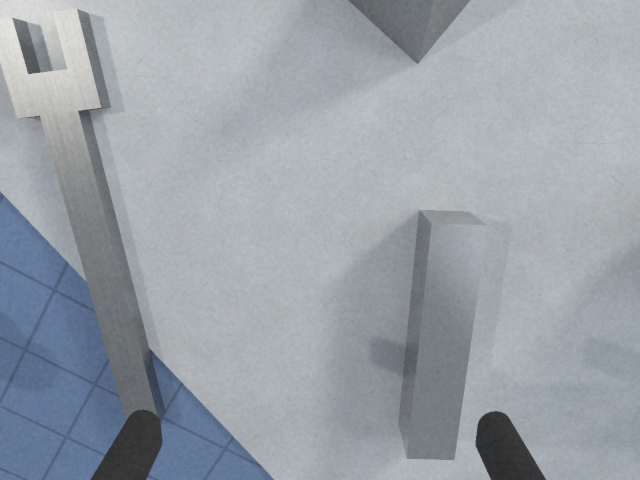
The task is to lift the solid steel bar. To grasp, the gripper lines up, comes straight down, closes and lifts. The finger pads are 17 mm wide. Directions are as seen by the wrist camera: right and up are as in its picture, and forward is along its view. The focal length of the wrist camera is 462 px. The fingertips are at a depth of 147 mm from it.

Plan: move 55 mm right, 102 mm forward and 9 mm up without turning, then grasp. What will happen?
It's held firmly, and lifts cleanly.
